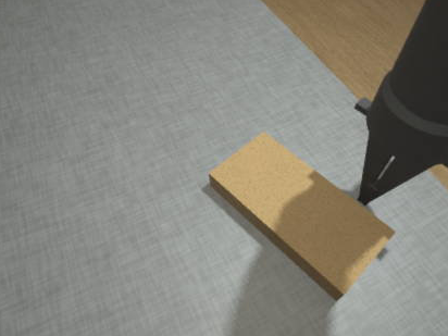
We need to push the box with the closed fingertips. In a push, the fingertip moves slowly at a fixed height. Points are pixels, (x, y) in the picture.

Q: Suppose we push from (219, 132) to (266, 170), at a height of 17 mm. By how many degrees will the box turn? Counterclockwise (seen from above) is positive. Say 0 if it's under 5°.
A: 0
